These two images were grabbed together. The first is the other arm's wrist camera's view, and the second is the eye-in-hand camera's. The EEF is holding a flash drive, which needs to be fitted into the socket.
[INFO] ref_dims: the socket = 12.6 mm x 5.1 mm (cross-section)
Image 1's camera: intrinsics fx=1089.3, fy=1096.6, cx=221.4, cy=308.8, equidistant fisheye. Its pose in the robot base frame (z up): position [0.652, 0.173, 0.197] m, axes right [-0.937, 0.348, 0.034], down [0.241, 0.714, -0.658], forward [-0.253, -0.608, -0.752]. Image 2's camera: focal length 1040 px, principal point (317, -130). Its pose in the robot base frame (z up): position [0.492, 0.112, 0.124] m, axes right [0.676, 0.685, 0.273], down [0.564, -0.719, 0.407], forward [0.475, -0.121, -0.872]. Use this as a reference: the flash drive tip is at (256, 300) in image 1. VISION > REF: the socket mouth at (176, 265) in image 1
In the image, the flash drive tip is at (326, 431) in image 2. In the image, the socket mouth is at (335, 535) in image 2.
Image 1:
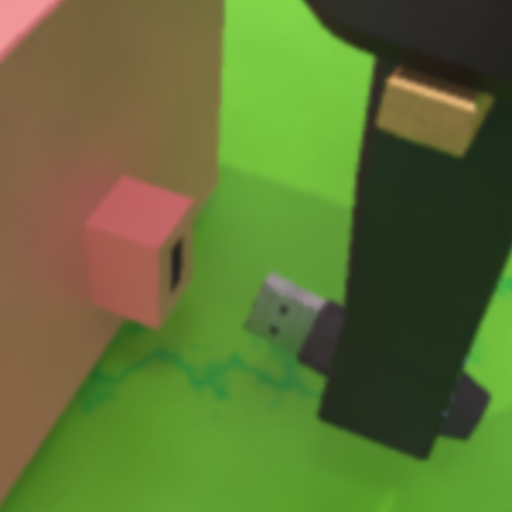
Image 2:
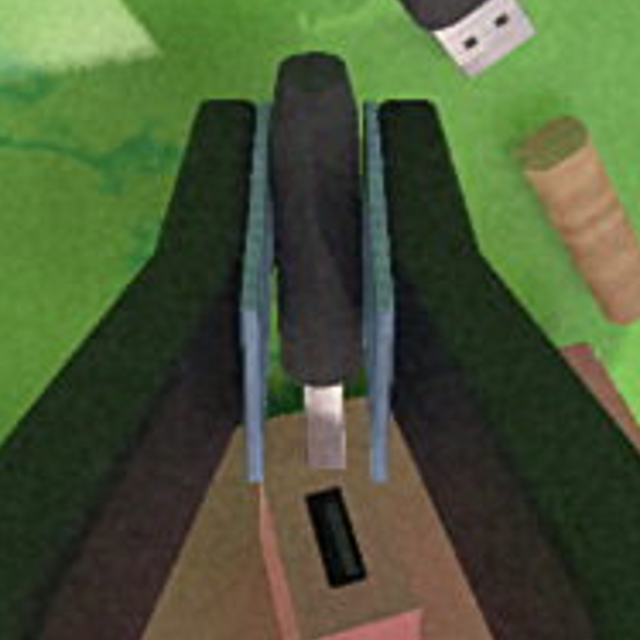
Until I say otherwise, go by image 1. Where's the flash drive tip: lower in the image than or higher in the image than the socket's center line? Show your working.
Tip at (256, 300), socket at (176, 265)
Gap along the axis ≈ 16.8 mm
Pushed straight in, it lands at (177, 271)
Its miss has a component of 5.1 px down in the image
Scale that way ≈ 5.16 px/mm
Offset = 5.1 / 5.16 = 1.0 mm
Answer: Lower
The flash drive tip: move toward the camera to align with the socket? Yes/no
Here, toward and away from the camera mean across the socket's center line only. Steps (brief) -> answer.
Image 1: tip at (256, 300), socket at (176, 265)
Image 2: tip at (326, 431), socket at (335, 535)
Let g be the gap along the axis, d the offset away from image 1's camera, and s the offset downward in image 1
s ≈ 1.0 mm
In image 1 it looks 16.7 mm out along the axis: 0.95 g + 0.3 d = 16.7
In image 2 it looks -1.4 mm across the axis (right is positive): -0.85 d + 0.53 s = -1.4
Solving: g = 16.9 mm, d = 2.3 mm
Answer: Yes
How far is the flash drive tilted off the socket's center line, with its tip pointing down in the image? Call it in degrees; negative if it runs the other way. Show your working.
Tip at (256, 300)
30 mm back along its center line: (394, 373)
If it were straight, that would be at (403, 354)
The difference has a component of 21.6 px down in the image
At about 5.33 px/mm, that's 21.6 / 5.33 = 4.1 mm
Its rear end leans asin(4.1 / 30) = 8° that way, so its tip points up in the image
Answer: -8
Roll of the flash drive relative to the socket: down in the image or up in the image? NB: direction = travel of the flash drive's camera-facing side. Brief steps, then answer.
Across its tip, its midline runs from (246, 323) to (267, 276)
Matched to the socket, that would run from (249, 318) to (263, 281)
So it's rolled about 16° up in the image
Answer: Up
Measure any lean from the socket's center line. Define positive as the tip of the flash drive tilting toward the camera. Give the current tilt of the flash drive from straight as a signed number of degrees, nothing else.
8
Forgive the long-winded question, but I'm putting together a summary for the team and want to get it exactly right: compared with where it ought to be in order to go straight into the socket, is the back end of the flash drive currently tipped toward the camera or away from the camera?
Away
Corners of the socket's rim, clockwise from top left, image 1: (182, 234), (181, 279), (170, 296), (170, 251)
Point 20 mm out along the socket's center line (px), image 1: (270, 300)
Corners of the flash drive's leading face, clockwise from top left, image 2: (308, 396), (343, 395), (345, 470), (307, 471)
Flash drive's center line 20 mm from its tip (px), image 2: (320, 290)
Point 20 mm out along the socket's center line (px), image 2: (337, 429)
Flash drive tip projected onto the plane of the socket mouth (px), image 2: (324, 519)
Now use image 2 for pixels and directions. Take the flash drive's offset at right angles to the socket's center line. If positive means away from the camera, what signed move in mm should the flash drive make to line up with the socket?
-2.0 mm
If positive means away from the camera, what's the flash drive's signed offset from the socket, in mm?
+2.0 mm
